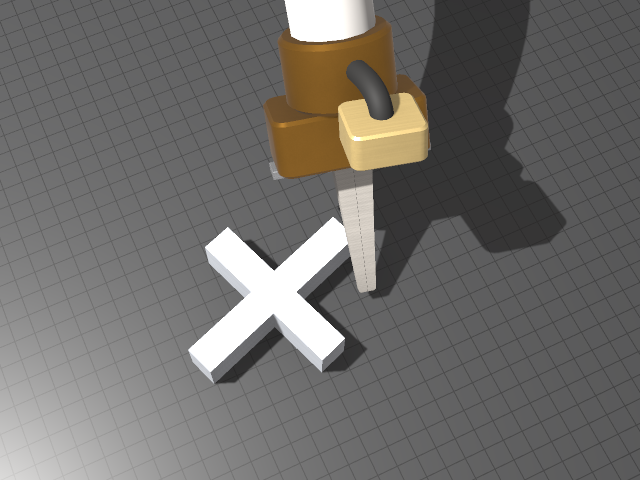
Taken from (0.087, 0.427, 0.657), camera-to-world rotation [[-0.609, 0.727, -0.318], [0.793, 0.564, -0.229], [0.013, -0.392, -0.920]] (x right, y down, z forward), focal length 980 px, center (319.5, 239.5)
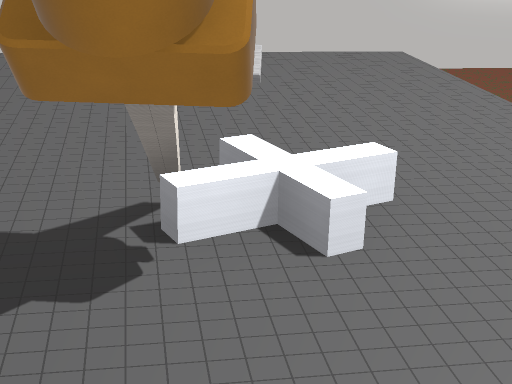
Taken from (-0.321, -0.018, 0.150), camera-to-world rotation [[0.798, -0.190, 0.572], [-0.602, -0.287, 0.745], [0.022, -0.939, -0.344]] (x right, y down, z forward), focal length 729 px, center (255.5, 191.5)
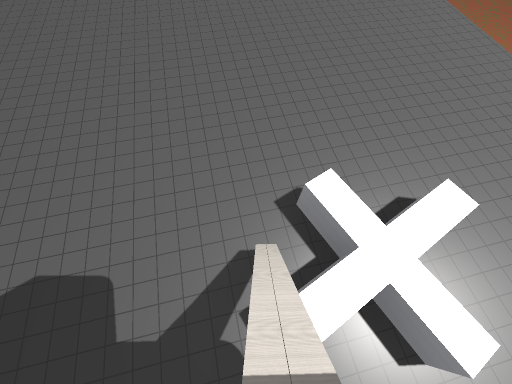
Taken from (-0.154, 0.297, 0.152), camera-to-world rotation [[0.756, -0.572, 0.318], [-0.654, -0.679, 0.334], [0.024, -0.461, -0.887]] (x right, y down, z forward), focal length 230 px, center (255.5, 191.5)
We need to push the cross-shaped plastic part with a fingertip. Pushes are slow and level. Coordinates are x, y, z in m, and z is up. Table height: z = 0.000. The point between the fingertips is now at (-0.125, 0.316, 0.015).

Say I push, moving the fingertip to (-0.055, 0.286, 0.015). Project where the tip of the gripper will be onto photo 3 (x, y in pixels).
(377, 213)

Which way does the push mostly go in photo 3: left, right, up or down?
right

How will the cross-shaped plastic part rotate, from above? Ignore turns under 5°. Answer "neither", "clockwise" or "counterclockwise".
clockwise

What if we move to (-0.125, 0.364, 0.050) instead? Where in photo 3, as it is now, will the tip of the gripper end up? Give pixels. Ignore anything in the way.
(209, 162)

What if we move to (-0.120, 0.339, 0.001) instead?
(248, 223)
